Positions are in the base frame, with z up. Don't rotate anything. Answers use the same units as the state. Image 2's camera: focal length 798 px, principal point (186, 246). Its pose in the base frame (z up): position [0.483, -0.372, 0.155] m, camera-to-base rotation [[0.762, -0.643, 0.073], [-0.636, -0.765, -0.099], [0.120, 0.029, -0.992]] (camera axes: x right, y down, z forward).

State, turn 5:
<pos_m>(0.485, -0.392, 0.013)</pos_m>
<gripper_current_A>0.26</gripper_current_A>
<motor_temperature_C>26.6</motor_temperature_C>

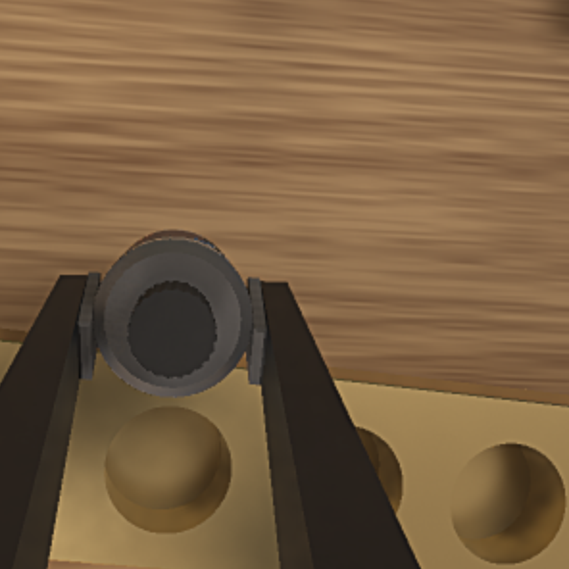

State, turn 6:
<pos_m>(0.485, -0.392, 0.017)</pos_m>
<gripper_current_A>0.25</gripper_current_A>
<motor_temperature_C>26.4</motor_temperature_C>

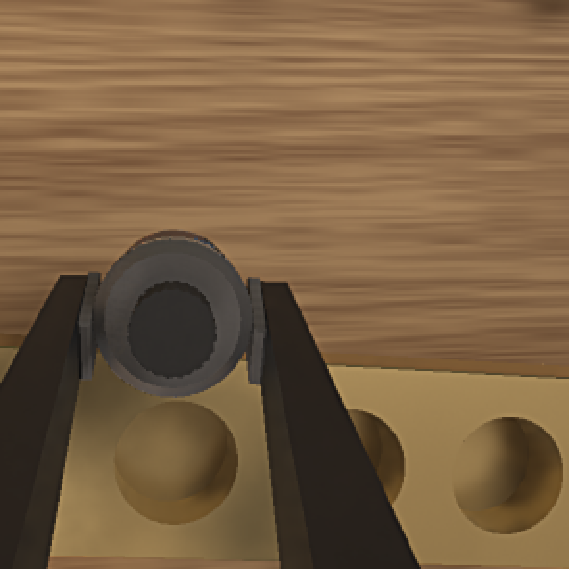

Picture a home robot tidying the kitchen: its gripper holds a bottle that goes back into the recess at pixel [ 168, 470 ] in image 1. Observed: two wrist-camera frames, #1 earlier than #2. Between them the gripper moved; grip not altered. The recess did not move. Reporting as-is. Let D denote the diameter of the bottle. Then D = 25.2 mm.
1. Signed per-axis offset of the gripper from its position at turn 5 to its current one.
(0.000, 0.000, 0.004)
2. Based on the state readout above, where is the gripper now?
(0.485, -0.392, 0.017)
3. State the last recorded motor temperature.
26.4 C
